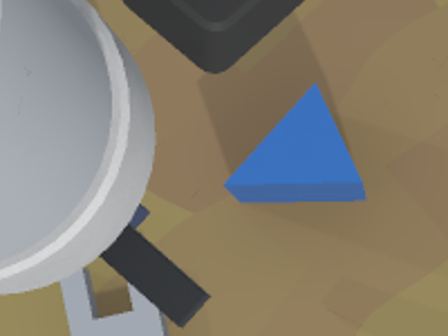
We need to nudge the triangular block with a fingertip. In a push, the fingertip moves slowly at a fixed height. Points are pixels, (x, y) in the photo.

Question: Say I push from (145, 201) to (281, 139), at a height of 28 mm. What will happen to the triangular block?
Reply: It slides along with almost no turn.
